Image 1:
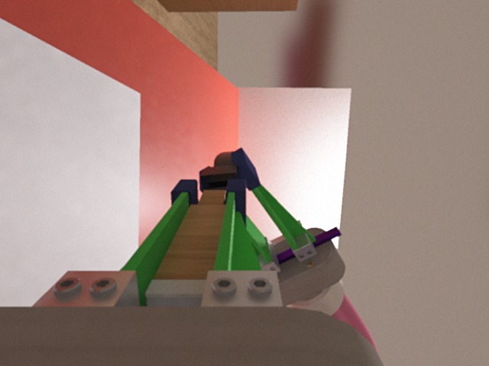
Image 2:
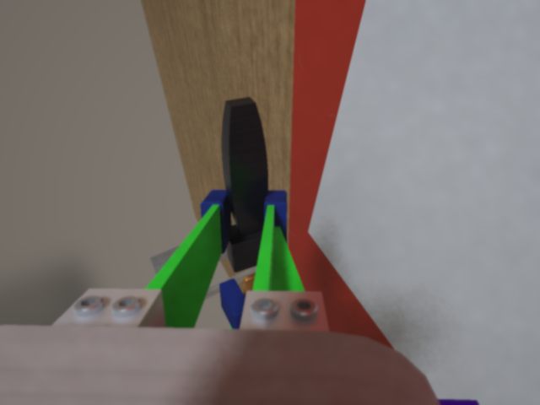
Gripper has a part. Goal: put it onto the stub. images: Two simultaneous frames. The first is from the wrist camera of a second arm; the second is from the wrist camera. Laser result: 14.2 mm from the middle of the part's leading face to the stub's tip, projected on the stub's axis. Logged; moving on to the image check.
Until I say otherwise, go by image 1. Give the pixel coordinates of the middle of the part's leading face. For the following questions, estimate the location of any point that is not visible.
(219, 184)
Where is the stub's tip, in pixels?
(214, 192)
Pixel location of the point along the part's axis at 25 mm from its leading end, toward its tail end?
(223, 174)
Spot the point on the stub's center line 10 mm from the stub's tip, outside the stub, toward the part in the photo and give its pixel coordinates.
(216, 187)
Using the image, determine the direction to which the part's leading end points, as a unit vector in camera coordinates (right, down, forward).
[-0.03, 0.30, -0.95]
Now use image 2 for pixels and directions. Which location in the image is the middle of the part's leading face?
(251, 257)
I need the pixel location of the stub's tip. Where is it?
(254, 274)
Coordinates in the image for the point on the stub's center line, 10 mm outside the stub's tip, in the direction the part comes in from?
(254, 263)
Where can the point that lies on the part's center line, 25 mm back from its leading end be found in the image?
(248, 225)
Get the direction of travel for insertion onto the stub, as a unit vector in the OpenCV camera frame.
[-0.03, 0.79, 0.62]
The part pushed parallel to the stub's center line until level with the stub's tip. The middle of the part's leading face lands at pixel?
(251, 274)
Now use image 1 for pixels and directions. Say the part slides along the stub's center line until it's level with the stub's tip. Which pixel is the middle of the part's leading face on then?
(217, 190)
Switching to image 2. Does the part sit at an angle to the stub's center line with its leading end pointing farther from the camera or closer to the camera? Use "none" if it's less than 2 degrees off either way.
none
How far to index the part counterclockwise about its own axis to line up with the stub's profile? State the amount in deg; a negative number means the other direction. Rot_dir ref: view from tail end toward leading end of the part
5.6
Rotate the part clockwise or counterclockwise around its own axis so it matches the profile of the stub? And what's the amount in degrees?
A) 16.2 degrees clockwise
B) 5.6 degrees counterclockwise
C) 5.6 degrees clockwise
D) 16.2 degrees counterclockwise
B
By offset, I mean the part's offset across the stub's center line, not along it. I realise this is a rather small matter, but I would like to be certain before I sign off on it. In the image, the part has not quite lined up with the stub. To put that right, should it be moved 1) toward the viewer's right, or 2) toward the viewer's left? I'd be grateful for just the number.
1
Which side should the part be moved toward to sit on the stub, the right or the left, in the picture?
right
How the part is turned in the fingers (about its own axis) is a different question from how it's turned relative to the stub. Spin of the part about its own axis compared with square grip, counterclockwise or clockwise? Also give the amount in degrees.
24.8 degrees counterclockwise
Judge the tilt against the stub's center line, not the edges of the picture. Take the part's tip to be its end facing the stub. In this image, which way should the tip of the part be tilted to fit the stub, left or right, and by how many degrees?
Left, 2.5 degrees
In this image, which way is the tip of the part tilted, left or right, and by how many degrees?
Right, 2.5 degrees
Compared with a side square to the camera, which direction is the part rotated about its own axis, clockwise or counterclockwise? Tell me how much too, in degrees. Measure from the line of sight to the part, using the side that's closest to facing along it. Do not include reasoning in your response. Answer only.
17.5 degrees counterclockwise
